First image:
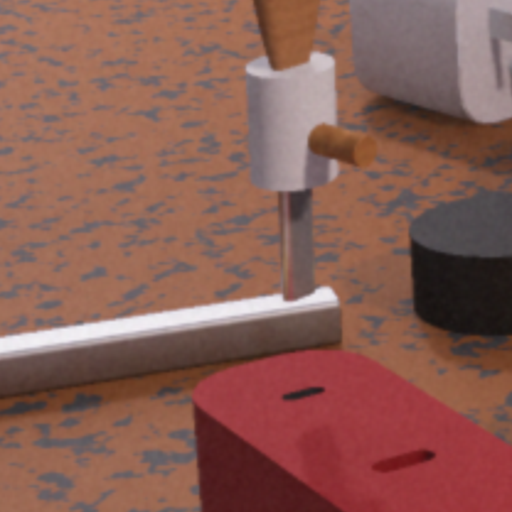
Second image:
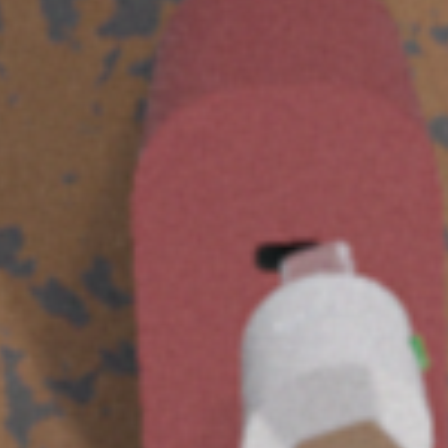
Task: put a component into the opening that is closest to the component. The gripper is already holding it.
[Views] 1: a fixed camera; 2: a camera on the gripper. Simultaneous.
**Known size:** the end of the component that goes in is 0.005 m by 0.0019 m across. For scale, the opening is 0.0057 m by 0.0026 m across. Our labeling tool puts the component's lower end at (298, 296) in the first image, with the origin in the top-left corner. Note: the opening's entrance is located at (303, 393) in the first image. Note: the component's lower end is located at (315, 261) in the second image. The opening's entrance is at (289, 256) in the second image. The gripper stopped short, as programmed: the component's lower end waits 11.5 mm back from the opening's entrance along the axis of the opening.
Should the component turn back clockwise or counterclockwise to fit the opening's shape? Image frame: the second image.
clockwise
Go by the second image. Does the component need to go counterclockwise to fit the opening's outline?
No
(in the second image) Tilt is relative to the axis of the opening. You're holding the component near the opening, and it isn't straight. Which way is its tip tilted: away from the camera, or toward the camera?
toward
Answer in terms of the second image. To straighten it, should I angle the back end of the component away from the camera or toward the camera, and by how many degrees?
Toward the camera, 2 degrees
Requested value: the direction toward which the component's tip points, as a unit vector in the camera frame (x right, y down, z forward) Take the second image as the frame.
[-0.05, -0.20, 0.98]
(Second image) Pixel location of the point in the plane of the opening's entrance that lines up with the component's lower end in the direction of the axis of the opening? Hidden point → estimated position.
(311, 213)
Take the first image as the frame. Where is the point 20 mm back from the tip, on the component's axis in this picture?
(293, 145)
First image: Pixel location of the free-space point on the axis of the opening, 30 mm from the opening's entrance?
(287, 165)
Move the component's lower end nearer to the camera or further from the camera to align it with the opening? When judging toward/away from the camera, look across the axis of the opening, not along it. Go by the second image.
further
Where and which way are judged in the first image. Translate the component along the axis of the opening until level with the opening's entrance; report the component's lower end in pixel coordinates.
(304, 381)
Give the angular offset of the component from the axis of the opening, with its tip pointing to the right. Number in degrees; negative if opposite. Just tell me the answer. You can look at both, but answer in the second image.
-1
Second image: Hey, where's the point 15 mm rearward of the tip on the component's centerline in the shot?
(325, 342)
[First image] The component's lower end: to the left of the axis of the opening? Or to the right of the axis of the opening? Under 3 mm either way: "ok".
ok
